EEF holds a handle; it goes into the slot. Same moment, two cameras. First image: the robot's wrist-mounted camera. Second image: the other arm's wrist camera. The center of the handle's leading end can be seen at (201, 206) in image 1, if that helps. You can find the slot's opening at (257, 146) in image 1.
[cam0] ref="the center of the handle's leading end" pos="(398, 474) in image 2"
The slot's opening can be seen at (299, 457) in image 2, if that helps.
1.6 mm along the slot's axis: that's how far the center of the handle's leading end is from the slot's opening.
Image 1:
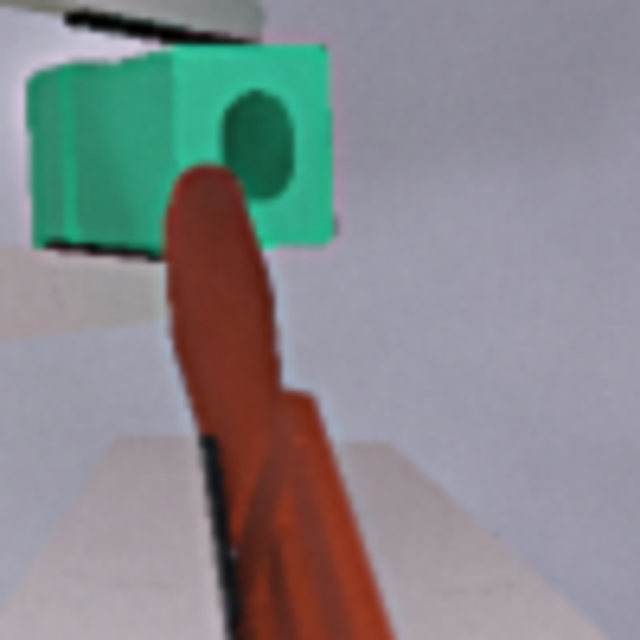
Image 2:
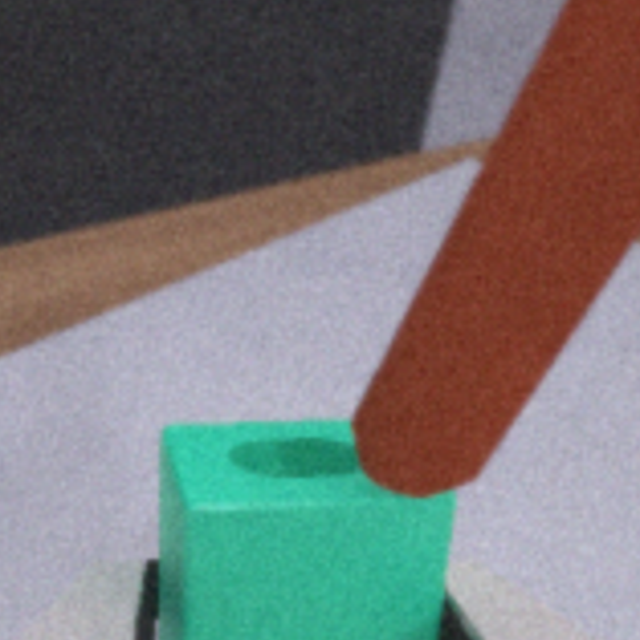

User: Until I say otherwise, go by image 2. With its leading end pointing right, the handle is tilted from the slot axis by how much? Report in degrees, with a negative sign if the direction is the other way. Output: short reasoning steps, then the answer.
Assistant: Leading end at (398, 474)
30 mm back along its center line: (564, 192)
If it were straight, that would be at (435, 132)
The difference has a component of 122.1 px right
At about 13.4 px/mm, that's 122.1 / 13.4 = 9.1 mm
Its rear end leans asin(9.1 / 30) = 18° that way, so its leading end points left
Answer: -18
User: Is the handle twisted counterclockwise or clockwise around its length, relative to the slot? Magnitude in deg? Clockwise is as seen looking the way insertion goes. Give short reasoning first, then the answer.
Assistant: Across its leading end, its midline runs from (360, 461) to (436, 486)
Matched to the slot, that would run from (361, 468) to (435, 479)
So it's rolled about 14° clockwise
Answer: Clockwise, 14°
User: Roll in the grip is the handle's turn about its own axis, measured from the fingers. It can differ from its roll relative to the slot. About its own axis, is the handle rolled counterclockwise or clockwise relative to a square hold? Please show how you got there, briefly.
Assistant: Across its leading end, its midline runs from (360, 461) to (436, 486)
Square in the fingers, that would run from (360, 467) to (435, 480)
So it's rolled about 13° clockwise
Answer: Clockwise
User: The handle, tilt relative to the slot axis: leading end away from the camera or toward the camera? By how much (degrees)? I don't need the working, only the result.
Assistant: Away, 19°
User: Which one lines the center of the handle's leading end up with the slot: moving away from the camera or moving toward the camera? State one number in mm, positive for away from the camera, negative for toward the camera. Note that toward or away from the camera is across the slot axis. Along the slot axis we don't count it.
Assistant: 6.4
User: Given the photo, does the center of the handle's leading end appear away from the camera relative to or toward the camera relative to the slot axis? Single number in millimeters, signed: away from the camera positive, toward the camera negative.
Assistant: -6.4
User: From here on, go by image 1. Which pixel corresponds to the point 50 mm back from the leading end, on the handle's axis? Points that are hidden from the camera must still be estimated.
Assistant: (221, 312)
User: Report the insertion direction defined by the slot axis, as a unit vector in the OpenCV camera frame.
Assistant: [-0.39, -0.08, 0.92]
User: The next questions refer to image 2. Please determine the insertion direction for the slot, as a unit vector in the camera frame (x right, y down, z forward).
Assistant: [-0.02, 0.91, 0.42]
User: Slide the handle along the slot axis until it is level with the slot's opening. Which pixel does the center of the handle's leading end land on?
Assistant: (396, 489)
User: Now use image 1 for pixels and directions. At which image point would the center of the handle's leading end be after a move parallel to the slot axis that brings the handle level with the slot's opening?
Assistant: (196, 207)
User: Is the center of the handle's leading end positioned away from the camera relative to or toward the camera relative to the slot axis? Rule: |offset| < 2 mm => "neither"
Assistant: Toward
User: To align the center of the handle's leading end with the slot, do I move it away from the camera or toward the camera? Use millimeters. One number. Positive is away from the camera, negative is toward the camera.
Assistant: 9.1
